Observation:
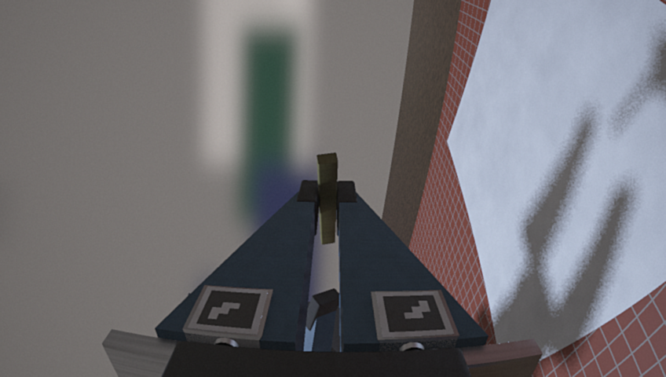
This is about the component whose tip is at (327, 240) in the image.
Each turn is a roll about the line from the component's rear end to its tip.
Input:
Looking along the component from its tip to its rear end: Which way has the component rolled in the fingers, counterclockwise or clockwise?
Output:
clockwise
